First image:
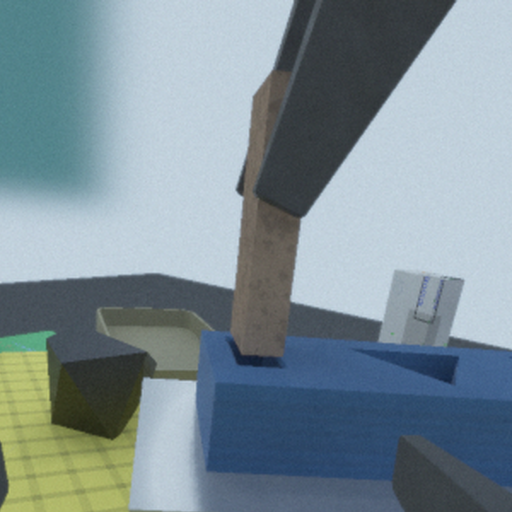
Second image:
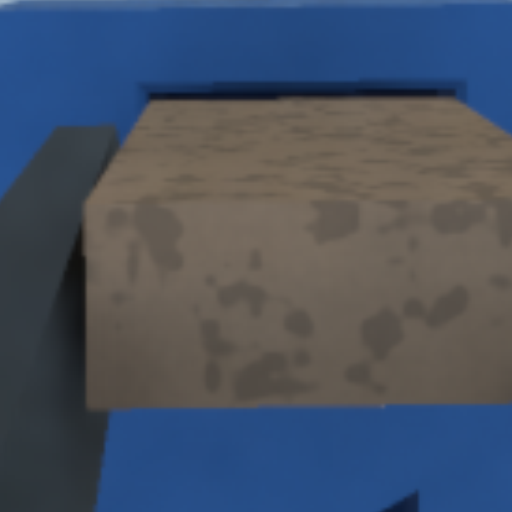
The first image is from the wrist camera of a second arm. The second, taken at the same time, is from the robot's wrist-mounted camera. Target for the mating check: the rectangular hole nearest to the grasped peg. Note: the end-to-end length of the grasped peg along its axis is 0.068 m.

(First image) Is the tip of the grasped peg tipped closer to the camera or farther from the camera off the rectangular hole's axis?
closer
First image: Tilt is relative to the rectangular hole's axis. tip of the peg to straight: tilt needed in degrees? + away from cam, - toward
+2°
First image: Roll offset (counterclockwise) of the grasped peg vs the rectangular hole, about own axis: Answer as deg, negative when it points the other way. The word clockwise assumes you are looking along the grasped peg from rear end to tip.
0
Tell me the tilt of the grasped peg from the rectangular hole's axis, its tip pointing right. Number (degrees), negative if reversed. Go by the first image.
+1
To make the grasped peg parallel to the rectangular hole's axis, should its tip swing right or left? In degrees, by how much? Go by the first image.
left, 1°
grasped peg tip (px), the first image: (254, 343)
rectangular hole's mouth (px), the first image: (253, 351)
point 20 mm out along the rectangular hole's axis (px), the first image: (262, 285)
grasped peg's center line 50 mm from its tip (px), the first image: (274, 163)
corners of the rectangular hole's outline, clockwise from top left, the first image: (227, 337), (265, 339), (284, 367), (239, 364)
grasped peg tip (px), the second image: (303, 158)
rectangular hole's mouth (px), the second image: (302, 155)
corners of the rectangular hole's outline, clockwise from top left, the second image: (146, 93), (456, 89), (457, 217), (149, 221)
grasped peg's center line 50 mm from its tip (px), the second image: (330, 247)
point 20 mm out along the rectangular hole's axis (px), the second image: (303, 186)
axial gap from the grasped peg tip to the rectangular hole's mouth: 2.4 mm
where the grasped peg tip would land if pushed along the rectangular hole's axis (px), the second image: (303, 155)
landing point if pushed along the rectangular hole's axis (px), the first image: (253, 351)
